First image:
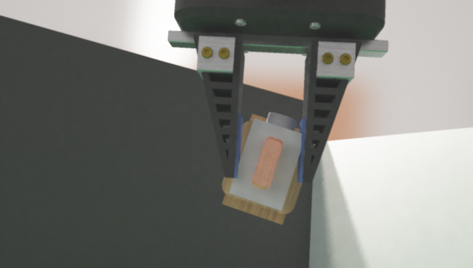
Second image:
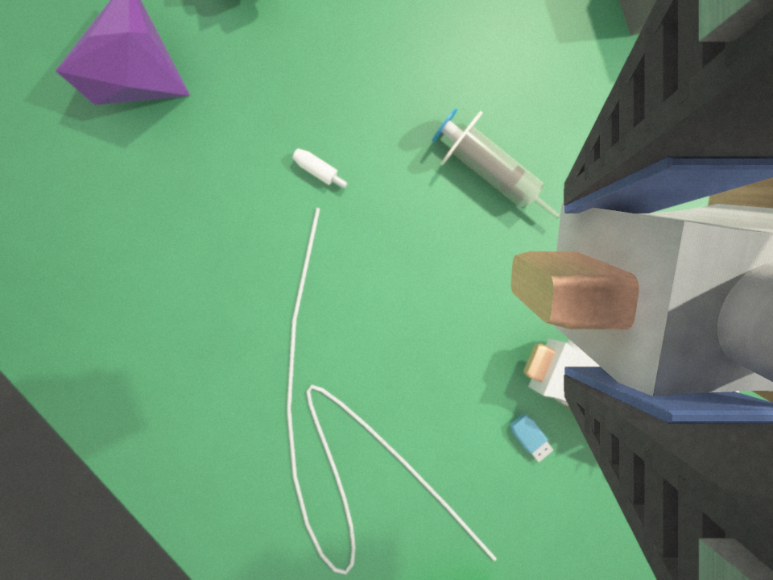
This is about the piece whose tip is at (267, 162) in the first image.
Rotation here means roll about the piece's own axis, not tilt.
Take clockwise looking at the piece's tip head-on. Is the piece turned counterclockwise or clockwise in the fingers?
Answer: Clockwise
